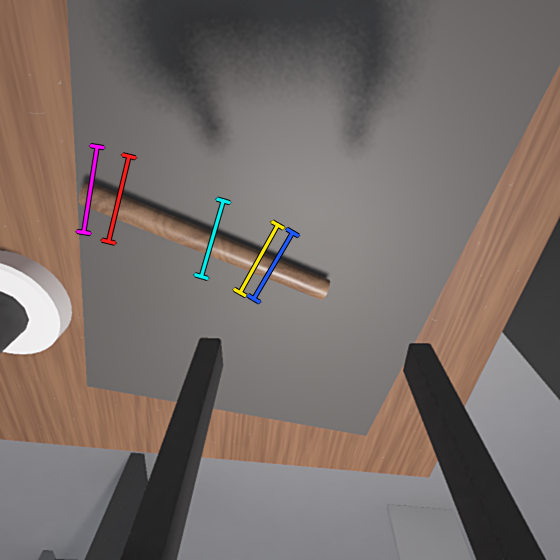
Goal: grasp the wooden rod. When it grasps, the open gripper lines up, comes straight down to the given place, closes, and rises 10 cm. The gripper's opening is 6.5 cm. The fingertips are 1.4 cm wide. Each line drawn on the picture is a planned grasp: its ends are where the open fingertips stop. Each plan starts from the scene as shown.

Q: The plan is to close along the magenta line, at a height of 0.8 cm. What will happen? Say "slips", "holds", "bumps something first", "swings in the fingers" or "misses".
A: holds

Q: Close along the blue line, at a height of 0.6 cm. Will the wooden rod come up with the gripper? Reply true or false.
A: true

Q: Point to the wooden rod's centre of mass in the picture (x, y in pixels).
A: (212, 244)
